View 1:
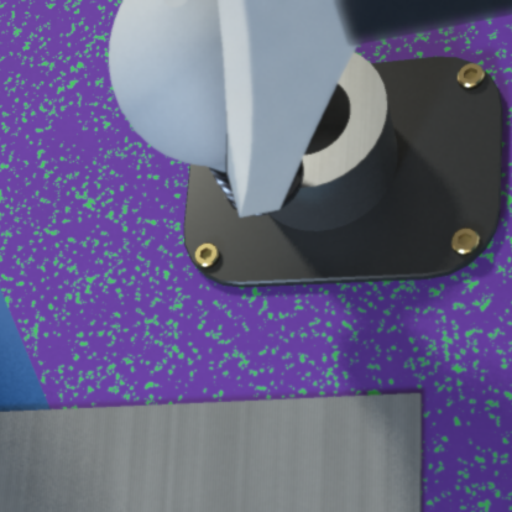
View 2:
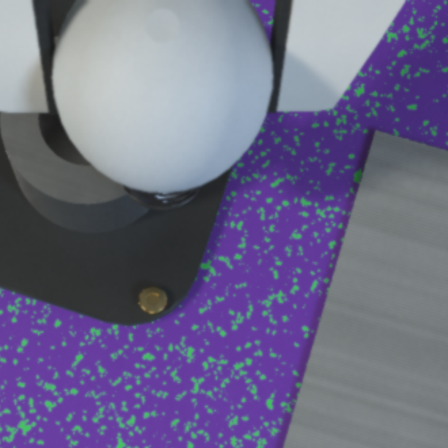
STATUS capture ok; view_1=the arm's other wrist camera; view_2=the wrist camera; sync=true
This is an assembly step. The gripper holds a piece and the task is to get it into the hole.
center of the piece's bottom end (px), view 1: (263, 178)
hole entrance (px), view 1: (306, 115)
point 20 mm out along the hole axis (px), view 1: (279, 38)
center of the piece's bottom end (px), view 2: (162, 166)
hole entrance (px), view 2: (86, 117)
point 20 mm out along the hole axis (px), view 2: (76, 58)
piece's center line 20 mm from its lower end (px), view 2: (162, 112)
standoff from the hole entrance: 4.7 mm
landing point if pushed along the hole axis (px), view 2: (162, 177)
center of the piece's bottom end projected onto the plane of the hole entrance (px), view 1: (270, 193)
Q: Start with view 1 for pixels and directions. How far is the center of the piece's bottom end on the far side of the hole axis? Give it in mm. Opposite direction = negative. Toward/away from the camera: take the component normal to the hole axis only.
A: -10.7
